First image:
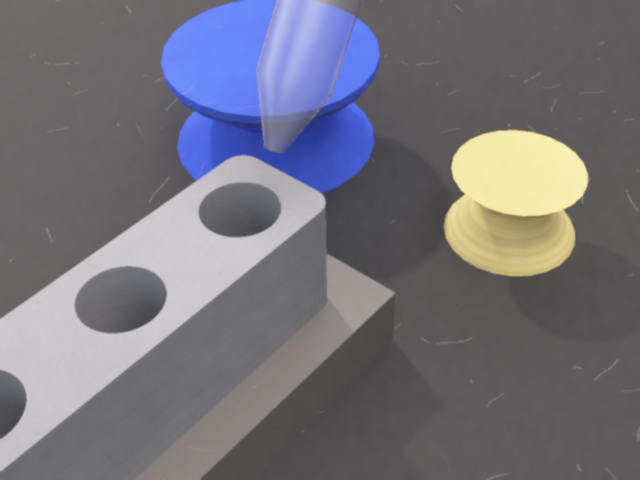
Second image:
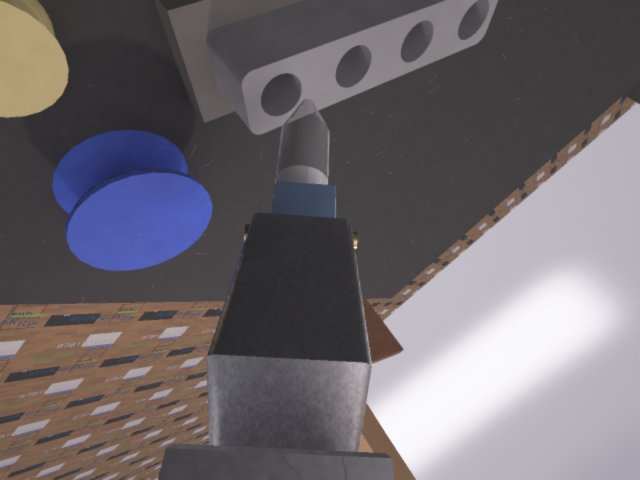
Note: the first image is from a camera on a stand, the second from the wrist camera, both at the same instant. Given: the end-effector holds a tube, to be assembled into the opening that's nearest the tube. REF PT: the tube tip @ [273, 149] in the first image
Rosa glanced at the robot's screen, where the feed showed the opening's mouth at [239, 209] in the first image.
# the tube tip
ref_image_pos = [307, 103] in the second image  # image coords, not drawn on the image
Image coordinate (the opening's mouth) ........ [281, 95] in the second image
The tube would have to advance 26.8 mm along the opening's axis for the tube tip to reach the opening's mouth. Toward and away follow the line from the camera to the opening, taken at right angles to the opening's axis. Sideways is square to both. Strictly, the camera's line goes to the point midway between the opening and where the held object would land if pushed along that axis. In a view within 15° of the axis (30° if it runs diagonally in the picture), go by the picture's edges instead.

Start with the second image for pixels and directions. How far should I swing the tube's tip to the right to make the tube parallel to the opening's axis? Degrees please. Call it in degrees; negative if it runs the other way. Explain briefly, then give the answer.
Tip at [307, 103]
30 mm back along its center line: [303, 157]
If it were straight, that would be at [347, 145]
The difference has a component of 40.0 px to the left
At about 2.59 px/mm, that's 40.0 / 2.59 = 15.4 mm
Its rear end leans asin(15.4 / 30) = 31° that way, so its tip points to the right
Answer: -31

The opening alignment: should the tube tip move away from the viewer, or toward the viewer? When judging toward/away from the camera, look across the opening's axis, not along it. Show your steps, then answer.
The second image: tip at [307, 103], opening at [281, 95]
The first image: tip at [273, 149], opening at [239, 209]
Let g be the gap along the axis, d the offset away from the second image's camera, and s the offset to the right in the second image
s ≈ 6.3 mm
In the second image it looks 9.7 mm out along the axis: 0.69 g + 0.72 d - 0.02 s = 9.7
In the first image it looks 9.9 mm across the axis (right is positive): -0.96 d - 0.28 s = 9.9
Solving: g = 26.9 mm, d = -12.2 mm
Answer: away

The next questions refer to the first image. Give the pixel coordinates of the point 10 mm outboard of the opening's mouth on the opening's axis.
[237, 181]

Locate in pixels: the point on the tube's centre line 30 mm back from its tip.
[309, 33]

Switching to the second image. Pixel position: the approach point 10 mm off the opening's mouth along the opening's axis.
[291, 107]

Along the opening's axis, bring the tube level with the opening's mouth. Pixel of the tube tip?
[277, 70]

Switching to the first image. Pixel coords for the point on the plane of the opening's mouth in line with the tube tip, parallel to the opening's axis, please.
[278, 228]

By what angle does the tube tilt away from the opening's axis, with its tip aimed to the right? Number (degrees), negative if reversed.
-21

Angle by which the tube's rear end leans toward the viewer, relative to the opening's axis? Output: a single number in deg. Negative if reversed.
-28

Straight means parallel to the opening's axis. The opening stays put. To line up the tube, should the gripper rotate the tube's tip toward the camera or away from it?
Rotate the tip 28° away from the camera.
